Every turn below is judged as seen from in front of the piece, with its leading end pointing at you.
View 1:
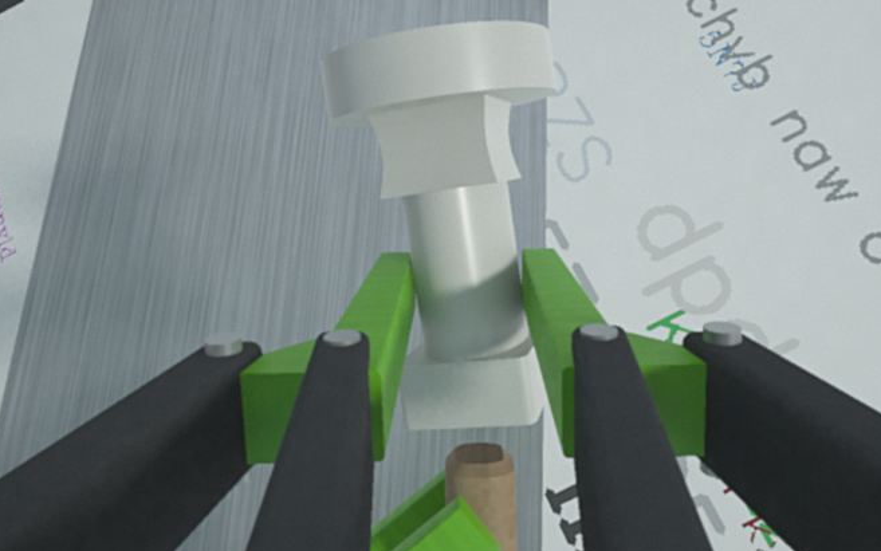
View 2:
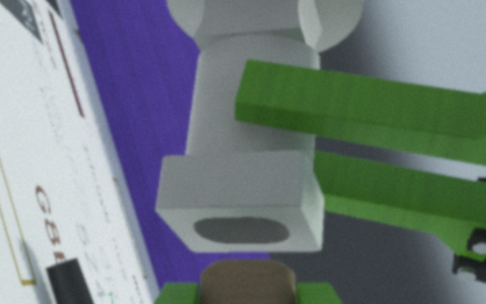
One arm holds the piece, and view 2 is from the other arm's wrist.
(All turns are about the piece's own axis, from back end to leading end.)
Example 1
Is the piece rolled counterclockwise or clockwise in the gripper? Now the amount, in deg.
14 degrees counterclockwise
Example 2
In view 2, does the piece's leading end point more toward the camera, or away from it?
Toward
